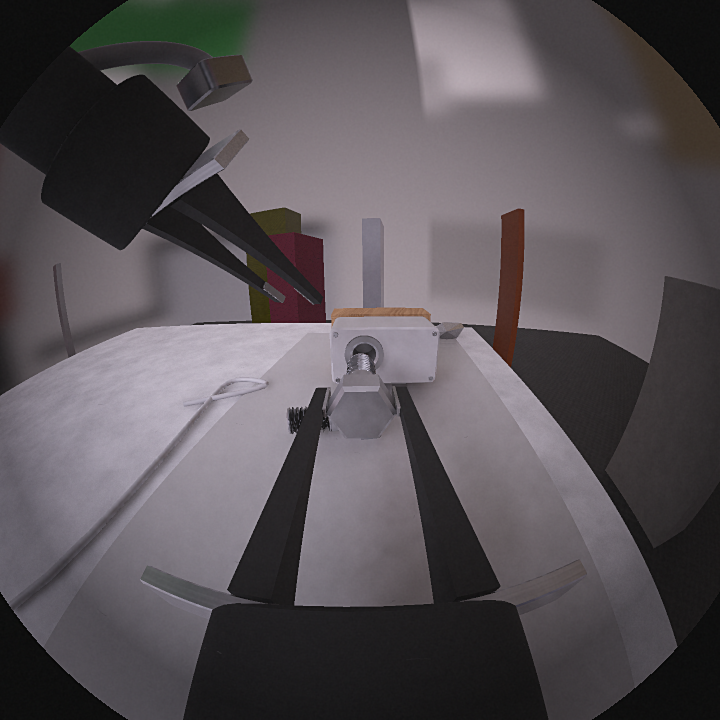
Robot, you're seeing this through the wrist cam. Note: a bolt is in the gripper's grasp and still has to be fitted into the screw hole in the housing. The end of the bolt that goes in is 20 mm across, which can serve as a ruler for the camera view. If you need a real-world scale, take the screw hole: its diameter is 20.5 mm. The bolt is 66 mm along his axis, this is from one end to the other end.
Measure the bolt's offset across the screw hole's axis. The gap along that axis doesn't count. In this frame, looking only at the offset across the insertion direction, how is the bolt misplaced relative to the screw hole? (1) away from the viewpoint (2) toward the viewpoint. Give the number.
2

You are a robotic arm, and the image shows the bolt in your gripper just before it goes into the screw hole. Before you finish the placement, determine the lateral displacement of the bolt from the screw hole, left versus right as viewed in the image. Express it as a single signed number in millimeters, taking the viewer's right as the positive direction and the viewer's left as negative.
-2.9 mm
